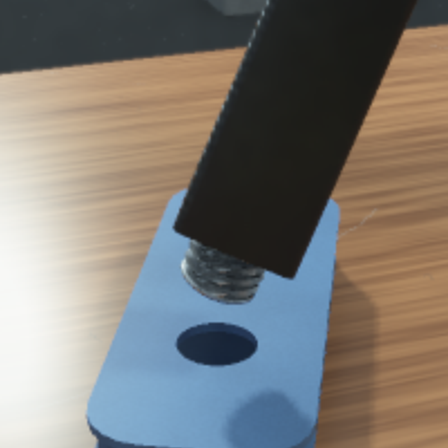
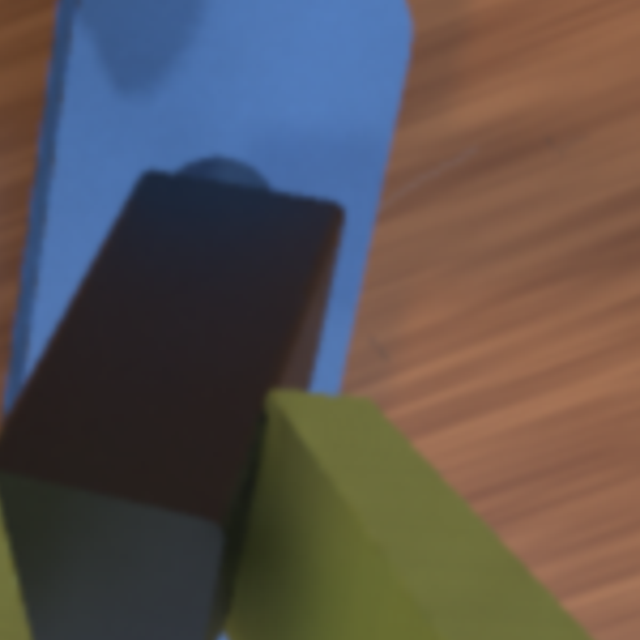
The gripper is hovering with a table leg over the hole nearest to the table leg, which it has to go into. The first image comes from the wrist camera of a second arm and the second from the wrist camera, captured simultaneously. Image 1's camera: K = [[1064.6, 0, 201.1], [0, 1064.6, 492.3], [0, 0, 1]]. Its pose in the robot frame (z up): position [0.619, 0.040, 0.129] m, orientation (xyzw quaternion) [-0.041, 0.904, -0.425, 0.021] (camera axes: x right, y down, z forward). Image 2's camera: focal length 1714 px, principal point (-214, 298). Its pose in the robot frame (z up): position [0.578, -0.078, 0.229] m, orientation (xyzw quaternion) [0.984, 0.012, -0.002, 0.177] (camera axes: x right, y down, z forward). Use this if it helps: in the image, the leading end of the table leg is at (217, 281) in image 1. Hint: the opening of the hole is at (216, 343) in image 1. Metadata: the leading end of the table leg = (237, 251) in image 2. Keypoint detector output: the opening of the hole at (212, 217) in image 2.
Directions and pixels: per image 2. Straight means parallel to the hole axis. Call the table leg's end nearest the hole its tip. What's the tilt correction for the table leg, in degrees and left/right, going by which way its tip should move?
20.5° left
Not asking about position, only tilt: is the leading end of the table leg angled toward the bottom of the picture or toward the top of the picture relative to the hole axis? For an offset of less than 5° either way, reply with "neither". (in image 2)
neither
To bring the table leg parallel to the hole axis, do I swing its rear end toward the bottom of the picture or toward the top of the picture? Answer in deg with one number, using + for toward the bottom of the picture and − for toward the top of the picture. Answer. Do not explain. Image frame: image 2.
1.3
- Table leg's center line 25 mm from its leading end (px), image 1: (266, 167)
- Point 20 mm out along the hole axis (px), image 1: (217, 253)
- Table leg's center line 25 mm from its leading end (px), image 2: (209, 315)
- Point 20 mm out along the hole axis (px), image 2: (249, 268)
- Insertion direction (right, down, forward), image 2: [0.01, -0.35, 0.94]
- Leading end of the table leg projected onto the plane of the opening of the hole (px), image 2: (212, 217)
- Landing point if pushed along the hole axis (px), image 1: (216, 343)
